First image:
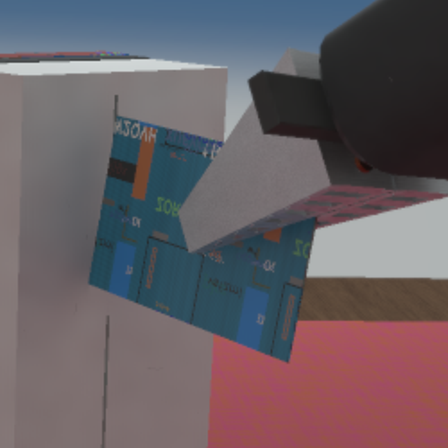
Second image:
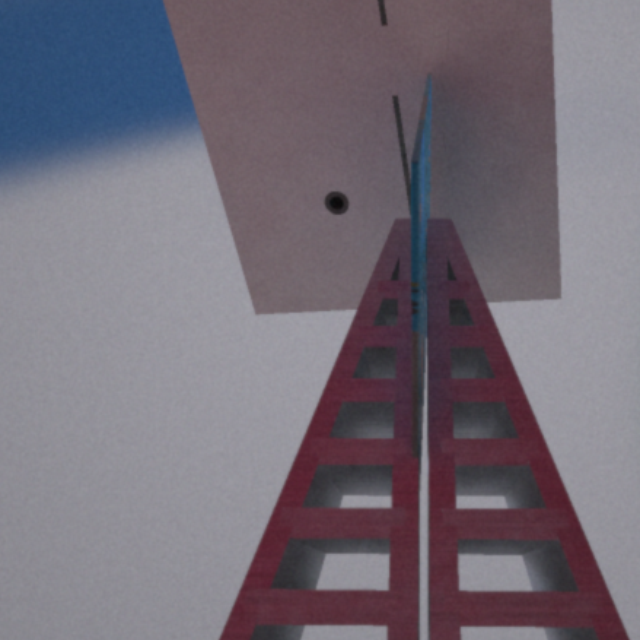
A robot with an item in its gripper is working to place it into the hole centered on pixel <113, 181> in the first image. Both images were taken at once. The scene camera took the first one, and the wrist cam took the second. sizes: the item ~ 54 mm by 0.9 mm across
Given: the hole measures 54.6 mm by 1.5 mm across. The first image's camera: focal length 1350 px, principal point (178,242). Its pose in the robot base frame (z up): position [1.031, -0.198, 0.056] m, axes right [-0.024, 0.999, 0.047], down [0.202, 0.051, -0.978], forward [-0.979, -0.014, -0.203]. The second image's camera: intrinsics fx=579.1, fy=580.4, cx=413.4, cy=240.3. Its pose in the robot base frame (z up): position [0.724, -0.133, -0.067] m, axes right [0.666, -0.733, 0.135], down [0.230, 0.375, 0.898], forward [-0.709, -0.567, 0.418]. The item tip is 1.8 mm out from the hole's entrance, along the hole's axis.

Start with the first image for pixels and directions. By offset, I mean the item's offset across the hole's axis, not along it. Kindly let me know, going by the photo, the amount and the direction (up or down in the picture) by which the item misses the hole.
Down, 6.5 mm

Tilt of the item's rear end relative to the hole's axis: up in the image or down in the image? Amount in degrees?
Down, 4°

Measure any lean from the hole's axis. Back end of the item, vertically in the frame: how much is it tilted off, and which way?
4°, down

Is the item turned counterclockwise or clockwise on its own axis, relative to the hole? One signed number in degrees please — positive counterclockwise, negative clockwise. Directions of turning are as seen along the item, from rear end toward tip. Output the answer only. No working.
-7

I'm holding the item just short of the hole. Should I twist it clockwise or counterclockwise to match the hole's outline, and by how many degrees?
Counterclockwise, 7 degrees.

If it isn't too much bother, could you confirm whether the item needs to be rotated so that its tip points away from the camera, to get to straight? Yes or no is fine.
No

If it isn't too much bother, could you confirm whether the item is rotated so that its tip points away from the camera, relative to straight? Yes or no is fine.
Yes

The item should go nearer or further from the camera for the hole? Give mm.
Further, 4.6 mm.

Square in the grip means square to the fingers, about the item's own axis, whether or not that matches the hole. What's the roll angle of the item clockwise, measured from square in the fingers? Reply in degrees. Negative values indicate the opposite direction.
0

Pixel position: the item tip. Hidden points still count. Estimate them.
(103,200)

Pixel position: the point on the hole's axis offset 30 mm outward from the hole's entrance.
(183,195)

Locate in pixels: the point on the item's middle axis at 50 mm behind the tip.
(214,236)

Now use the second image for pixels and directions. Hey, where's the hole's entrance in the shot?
(410,196)

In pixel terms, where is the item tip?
(428,178)

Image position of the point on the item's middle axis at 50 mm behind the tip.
(423,256)

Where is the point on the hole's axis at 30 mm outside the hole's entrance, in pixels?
(392,246)

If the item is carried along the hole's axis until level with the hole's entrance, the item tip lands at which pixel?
(429,176)

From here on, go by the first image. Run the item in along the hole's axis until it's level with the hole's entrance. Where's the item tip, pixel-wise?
(99,199)

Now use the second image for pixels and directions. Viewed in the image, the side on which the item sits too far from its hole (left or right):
Right

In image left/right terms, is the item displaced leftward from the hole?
No
